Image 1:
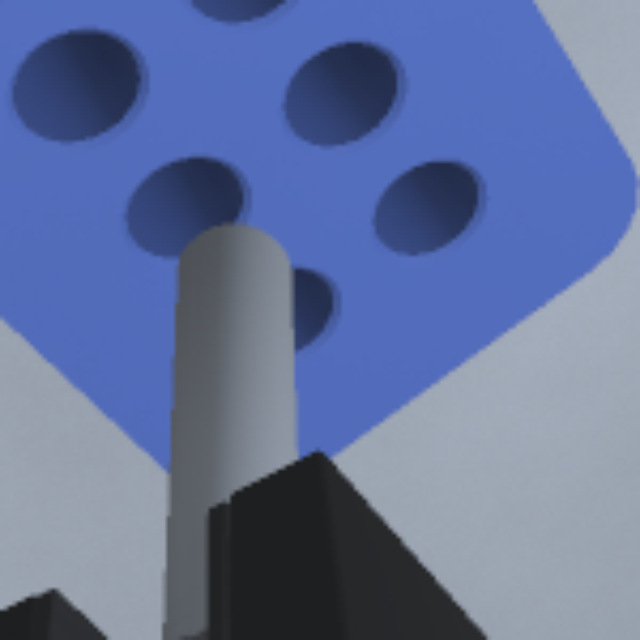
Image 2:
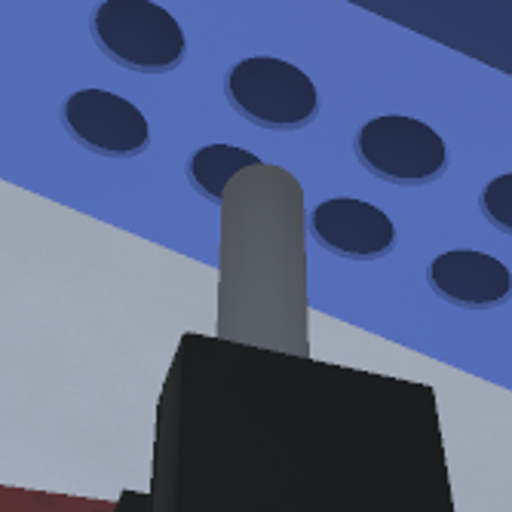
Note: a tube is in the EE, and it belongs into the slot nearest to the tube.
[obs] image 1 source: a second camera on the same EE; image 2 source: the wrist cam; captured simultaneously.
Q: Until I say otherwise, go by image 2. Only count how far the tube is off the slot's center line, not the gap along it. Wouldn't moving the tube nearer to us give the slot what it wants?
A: Yes
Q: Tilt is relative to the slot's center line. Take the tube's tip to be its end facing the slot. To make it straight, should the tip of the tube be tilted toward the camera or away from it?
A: The tip should be tilted 15° toward the camera.
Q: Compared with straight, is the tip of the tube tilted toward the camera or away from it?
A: The tip is tilted 15° away from the camera.
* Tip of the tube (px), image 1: [234, 264]
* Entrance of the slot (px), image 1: [187, 212]
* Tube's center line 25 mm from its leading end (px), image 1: [233, 474]
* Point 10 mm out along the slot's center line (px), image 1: [224, 280]
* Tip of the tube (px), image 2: [263, 193]
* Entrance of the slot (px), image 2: [271, 94]
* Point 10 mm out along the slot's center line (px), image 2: [248, 153]
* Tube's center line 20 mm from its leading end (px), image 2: [262, 310]
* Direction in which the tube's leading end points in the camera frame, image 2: [-0.09, -0.60, 0.80]
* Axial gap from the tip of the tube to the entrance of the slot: 13 mm
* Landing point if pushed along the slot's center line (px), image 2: [291, 115]
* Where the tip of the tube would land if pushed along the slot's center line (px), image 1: [186, 177]
